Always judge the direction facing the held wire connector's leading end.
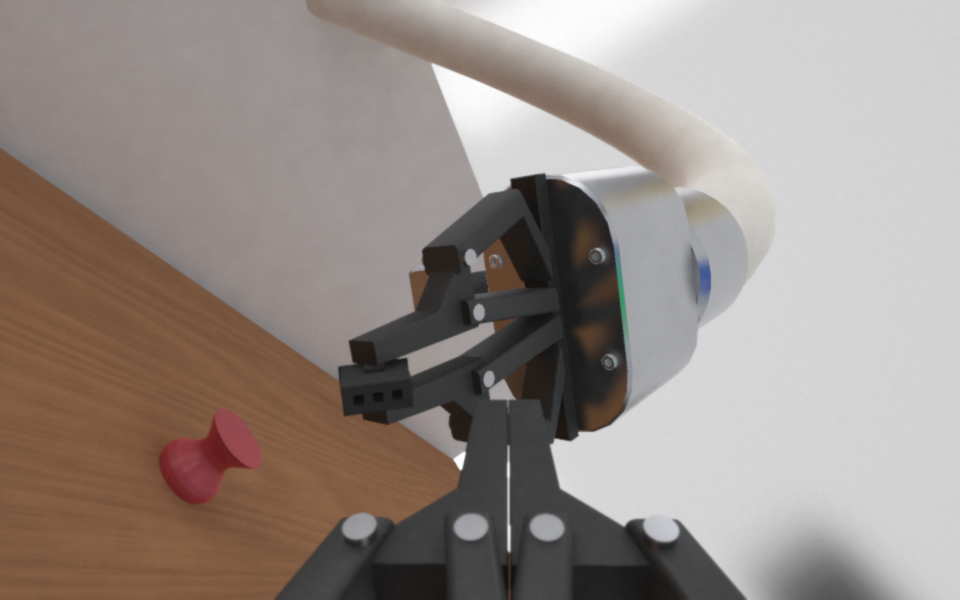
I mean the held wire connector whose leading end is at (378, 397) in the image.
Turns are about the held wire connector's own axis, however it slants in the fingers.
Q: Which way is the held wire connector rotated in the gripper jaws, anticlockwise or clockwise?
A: clockwise
